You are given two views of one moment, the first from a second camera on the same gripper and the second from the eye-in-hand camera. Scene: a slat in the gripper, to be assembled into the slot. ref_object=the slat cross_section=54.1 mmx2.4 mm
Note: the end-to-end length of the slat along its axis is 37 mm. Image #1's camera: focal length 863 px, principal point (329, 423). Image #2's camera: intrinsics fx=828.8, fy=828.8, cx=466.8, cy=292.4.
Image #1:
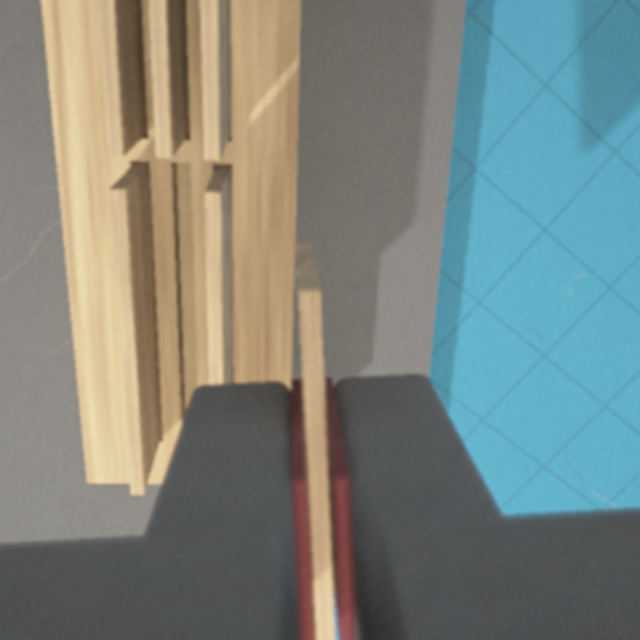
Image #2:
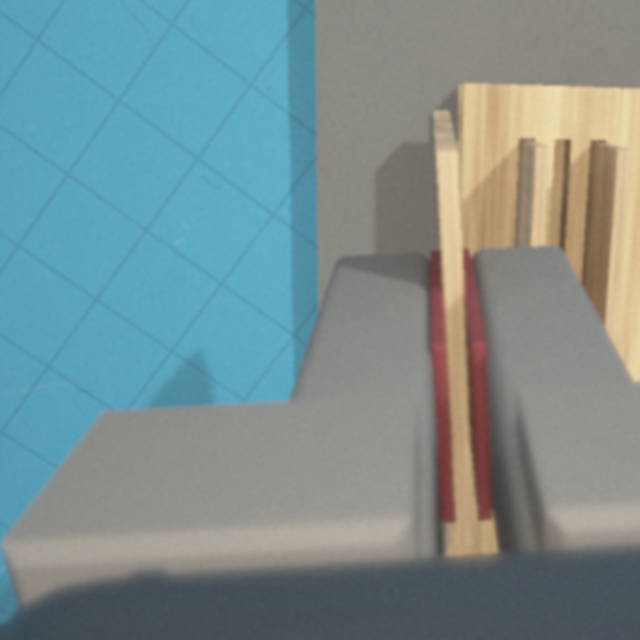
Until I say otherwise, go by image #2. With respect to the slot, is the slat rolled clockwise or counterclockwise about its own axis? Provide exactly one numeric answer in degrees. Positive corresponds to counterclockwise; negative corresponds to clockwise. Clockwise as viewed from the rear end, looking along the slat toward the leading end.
4
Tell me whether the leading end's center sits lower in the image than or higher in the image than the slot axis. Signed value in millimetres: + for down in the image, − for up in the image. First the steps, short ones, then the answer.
Leading end at (449, 274), slot at (555, 274)
Gap along the axis ≈ 30.8 mm
Pushed straight in, it lands at (444, 243)
Its miss has a component of 31.6 px up in the image
Scale that way ≈ 4.79 px/mm
Offset = 31.6 / 4.79 = 6.6 mm
Answer: -6.6
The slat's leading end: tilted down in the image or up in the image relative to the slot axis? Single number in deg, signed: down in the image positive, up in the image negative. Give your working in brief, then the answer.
Leading end at (449, 274)
30 mm back along its center line: (455, 345)
If it were straight, that would be at (456, 320)
The difference has a component of 24.7 px down in the image
At about 7.24 px/mm, that's 24.7 / 7.24 = 3.4 mm
Its rear end leans asin(3.4 / 30) = 7° that way, so its leading end points up in the image
Answer: -7
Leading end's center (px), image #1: (311, 413)
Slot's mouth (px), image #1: (186, 312)
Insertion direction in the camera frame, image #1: [-0.04, -0.44, 0.90]
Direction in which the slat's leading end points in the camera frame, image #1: [-0.05, -0.34, 0.94]
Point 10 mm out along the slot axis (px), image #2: (563, 284)
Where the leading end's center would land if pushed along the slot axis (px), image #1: (307, 344)
